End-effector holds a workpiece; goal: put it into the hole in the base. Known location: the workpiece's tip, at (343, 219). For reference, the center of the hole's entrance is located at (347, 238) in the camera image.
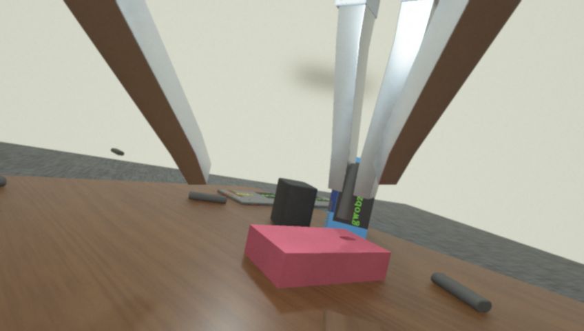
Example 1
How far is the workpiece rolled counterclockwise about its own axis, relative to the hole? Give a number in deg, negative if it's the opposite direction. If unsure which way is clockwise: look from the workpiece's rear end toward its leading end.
20
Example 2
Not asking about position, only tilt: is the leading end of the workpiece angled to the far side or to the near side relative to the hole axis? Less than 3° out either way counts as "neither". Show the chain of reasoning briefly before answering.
If it were straight, the workpiece would be seen about 79° from end-on
It's seen about 86° from end-on
Its rear end leans 86 - 79 = 7° to the far side, so its leading end points to the near side
=> near side
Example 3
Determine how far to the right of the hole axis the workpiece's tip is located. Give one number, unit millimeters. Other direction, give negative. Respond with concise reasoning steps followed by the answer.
Leading end at (343, 219), hole at (347, 238)
Gap along the axis ≈ 10.8 mm
Pushed straight in, it lands at (339, 238)
Its miss has a component of 8.3 px left
Scale that way ≈ 1.85 px/mm
Offset = 8.3 / 1.85 = 4.5 mm
=> -4.5
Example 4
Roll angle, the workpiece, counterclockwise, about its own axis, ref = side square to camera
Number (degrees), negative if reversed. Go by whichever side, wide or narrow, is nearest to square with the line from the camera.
-26
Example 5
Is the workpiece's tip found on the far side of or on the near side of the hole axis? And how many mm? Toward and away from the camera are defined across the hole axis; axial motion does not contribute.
Unclear from this view: probably between 11.0 mm to the near side and 1.0 mm to the near side. I'd look again from closer, or from another side.
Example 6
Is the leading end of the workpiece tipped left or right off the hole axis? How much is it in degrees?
2° left
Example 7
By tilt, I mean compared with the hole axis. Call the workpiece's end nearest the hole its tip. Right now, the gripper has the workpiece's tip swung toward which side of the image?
Left
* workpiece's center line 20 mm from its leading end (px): (352, 183)
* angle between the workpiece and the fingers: 12°
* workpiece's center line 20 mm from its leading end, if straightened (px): (351, 183)
